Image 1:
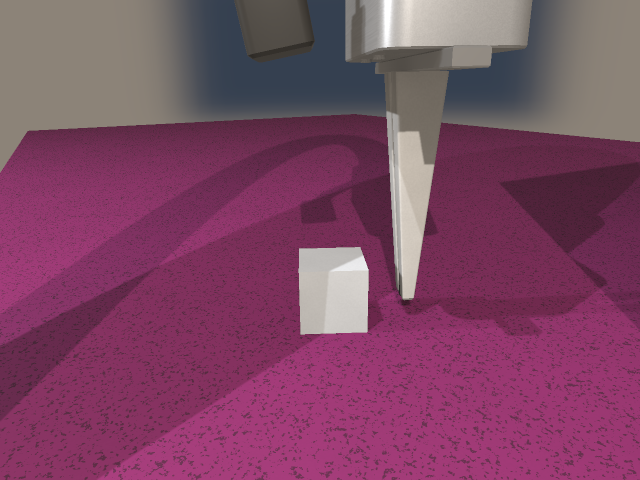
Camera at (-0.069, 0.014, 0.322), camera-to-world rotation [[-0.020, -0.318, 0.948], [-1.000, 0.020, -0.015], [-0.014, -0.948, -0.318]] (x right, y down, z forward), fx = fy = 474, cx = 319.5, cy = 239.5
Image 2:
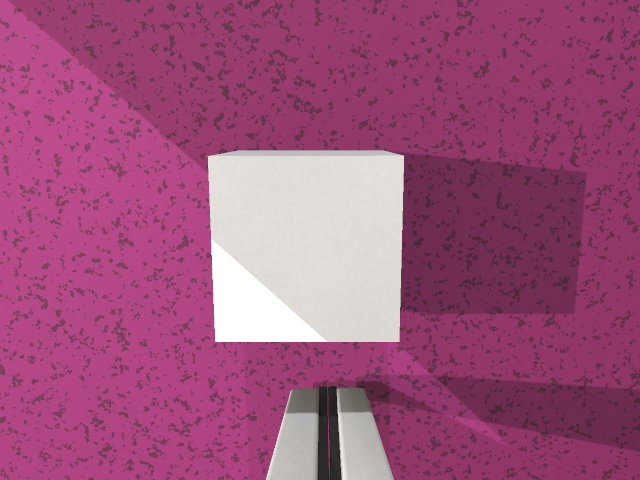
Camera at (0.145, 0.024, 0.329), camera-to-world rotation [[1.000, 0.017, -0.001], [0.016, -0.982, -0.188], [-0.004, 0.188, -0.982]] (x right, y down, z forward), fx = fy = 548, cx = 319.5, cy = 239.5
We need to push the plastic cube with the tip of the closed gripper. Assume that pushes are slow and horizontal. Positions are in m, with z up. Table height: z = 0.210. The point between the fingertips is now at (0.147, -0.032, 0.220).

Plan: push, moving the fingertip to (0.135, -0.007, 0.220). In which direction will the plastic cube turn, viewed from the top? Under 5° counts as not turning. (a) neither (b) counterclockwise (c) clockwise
c
